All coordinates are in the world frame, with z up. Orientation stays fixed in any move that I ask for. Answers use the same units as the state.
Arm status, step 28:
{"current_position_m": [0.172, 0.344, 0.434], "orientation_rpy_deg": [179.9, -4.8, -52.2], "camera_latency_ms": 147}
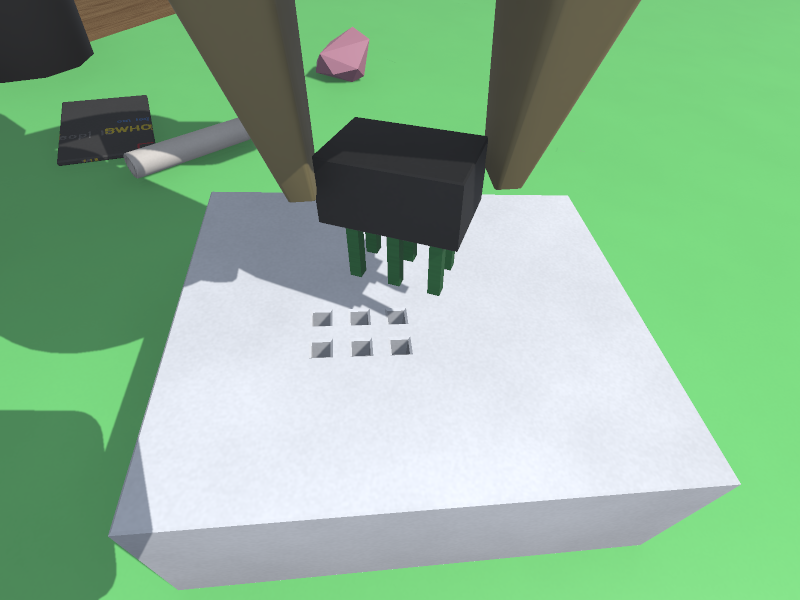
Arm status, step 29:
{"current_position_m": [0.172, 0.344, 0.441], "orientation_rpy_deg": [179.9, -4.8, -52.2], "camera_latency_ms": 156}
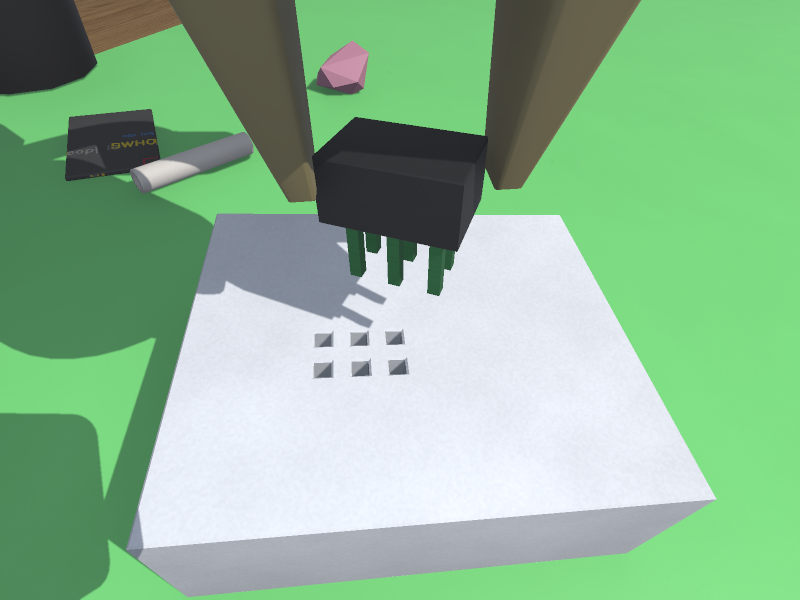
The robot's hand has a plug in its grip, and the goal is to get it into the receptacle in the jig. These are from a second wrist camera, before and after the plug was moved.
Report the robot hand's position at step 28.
[0.172, 0.344, 0.434]
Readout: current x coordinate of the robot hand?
0.172 m
